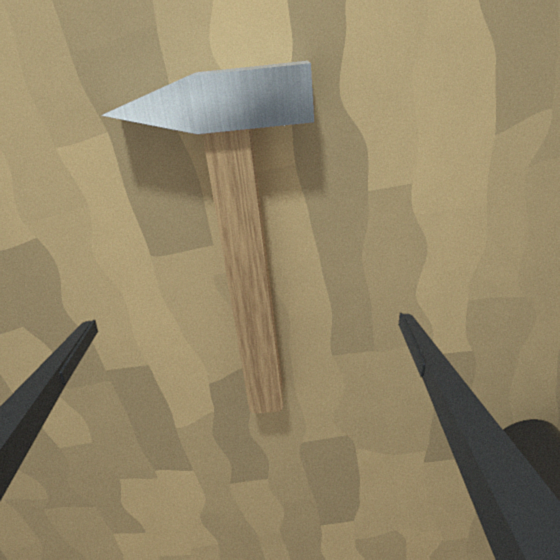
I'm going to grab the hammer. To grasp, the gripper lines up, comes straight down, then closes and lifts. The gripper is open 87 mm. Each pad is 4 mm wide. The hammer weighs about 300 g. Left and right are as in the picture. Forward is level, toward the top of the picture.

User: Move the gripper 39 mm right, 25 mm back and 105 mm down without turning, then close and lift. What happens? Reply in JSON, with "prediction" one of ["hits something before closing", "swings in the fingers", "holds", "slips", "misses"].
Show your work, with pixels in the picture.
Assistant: Open fingertips: (252, 252) and (420, 248)
Their height above the table: 5 mm
Way in: a finger hits the hammer at (250, 259).
Answer: {"prediction": "hits something before closing"}

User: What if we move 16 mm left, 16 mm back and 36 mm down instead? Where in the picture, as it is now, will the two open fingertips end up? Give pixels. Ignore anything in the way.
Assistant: (94, 308) and (326, 303)

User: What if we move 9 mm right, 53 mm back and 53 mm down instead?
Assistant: (181, 358) and (376, 354)
